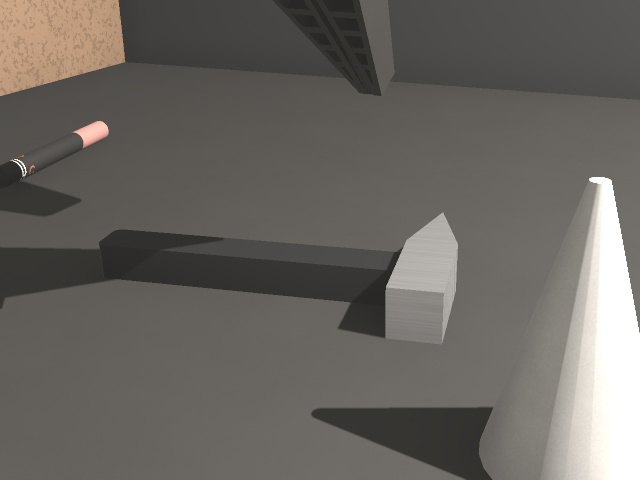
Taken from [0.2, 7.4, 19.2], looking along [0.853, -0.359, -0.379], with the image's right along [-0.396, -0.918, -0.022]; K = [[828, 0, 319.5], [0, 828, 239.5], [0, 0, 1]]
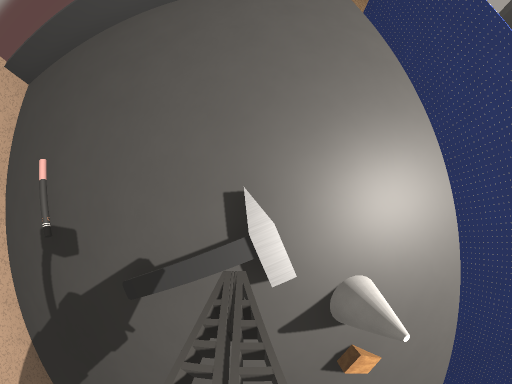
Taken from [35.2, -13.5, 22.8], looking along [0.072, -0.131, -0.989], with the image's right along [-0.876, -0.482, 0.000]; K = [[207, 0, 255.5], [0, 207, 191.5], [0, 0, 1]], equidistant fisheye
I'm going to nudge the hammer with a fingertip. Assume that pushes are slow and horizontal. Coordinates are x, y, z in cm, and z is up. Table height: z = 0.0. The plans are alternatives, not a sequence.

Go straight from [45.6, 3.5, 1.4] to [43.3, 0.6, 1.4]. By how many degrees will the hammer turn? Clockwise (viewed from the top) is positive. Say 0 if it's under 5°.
0

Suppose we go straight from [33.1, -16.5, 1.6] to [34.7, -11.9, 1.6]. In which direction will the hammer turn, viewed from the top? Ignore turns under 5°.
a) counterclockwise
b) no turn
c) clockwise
a

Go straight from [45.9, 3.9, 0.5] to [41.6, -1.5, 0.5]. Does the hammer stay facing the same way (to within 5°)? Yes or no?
Yes

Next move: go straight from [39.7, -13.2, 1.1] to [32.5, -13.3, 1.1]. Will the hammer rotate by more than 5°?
Yes.
